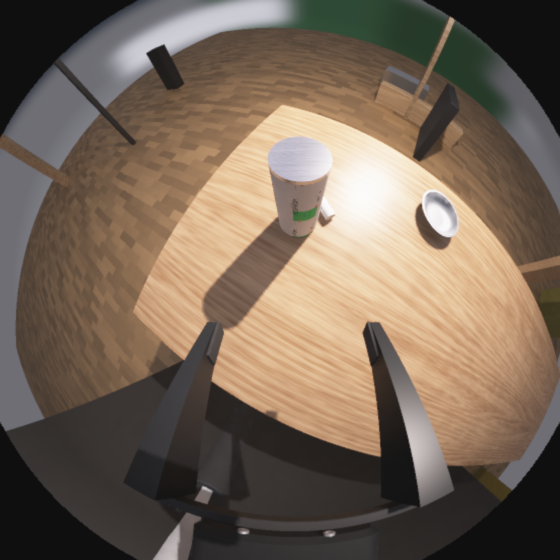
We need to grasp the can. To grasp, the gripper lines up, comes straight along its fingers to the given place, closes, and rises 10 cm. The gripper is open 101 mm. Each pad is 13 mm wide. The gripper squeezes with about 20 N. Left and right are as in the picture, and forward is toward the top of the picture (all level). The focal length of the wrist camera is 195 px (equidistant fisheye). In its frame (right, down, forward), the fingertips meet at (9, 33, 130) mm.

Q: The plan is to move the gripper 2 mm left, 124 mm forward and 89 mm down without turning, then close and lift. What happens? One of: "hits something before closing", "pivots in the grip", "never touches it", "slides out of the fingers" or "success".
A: success

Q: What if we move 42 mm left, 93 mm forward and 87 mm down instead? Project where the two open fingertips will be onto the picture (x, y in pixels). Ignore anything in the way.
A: (218, 241) and (299, 238)

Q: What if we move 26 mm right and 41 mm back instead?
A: (258, 382) and (392, 376)

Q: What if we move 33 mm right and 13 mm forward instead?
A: (267, 309) and (402, 306)

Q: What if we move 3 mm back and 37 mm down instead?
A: (236, 325) and (349, 325)
